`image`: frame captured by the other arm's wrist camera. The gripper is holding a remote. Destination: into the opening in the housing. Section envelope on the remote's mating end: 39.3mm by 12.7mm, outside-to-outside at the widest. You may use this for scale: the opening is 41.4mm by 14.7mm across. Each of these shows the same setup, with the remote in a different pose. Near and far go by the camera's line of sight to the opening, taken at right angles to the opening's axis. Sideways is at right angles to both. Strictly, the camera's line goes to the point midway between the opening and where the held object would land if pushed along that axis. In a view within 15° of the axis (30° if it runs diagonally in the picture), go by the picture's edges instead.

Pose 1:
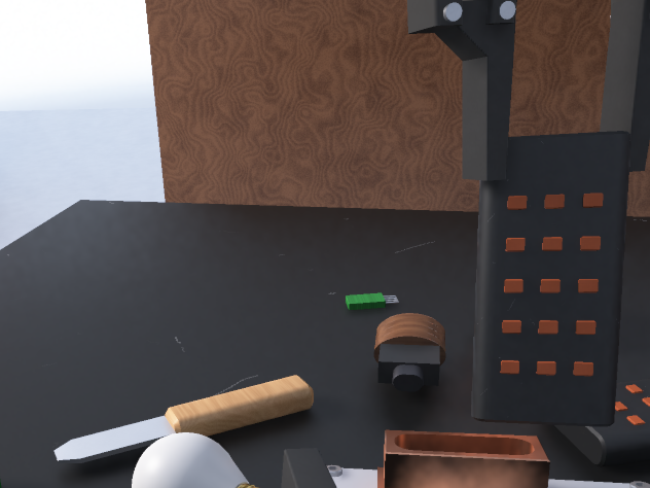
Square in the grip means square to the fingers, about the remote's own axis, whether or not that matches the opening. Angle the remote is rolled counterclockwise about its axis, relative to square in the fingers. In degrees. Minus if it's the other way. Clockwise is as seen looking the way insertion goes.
-25.9
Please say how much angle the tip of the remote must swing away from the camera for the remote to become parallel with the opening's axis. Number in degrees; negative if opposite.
+9.1
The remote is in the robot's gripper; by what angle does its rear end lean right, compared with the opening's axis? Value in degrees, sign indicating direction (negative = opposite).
-1.5
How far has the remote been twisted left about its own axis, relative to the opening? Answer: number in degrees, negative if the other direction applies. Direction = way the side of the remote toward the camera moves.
+2.6

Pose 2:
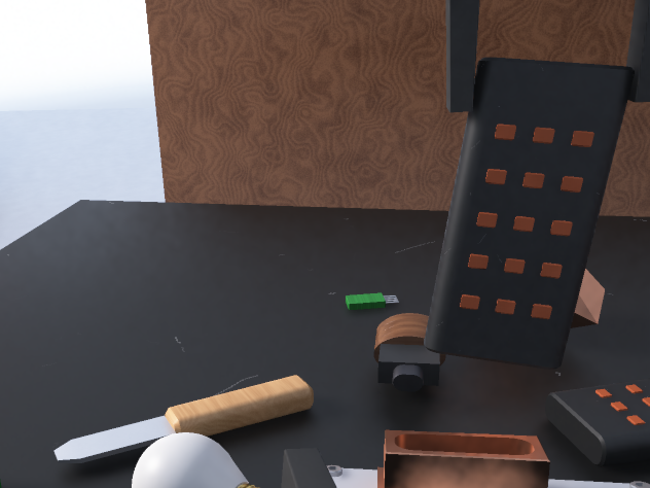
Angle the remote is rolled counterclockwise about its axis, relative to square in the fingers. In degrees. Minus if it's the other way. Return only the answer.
0.0
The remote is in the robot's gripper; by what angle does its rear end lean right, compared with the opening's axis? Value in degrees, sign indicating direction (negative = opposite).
+7.9
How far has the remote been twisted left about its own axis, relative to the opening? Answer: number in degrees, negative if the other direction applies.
0.0

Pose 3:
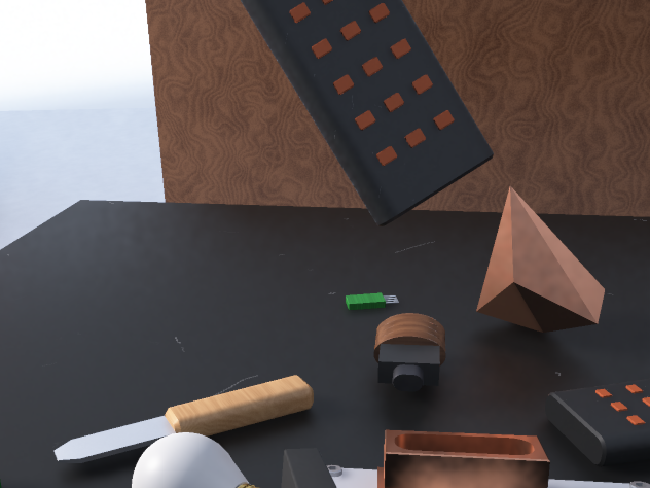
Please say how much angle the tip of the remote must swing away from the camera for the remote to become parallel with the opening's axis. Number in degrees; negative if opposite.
+1.1
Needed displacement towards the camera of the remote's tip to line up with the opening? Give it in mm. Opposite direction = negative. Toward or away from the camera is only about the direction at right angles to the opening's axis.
+4
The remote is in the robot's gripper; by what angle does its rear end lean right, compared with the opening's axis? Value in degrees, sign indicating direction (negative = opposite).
-31.8
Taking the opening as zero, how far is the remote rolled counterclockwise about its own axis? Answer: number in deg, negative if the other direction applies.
+21.6

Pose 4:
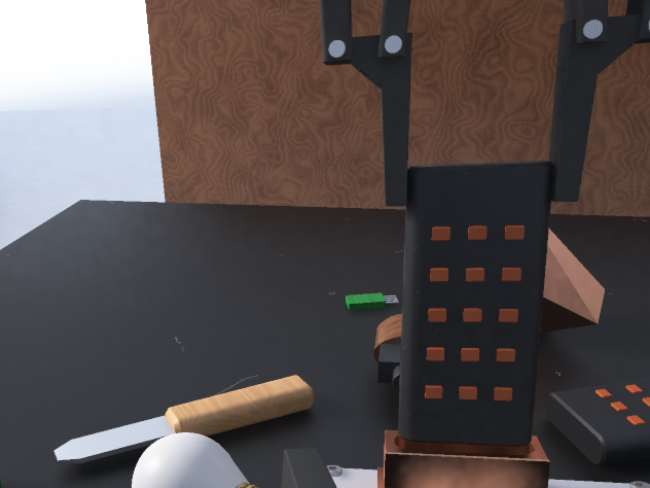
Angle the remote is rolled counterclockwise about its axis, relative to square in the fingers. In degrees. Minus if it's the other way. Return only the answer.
0.0
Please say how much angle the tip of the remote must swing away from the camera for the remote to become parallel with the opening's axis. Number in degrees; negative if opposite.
0.0
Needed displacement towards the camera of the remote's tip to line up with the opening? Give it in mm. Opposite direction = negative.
0
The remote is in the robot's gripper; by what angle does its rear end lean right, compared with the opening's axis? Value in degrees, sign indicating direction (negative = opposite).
0.0
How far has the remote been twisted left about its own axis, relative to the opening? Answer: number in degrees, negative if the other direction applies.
0.0
